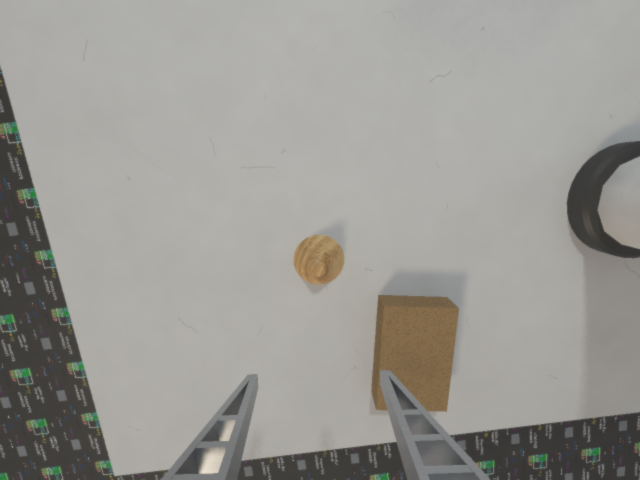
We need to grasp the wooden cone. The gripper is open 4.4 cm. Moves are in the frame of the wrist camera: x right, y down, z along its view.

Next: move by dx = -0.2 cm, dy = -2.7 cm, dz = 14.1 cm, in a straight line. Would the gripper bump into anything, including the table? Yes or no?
No
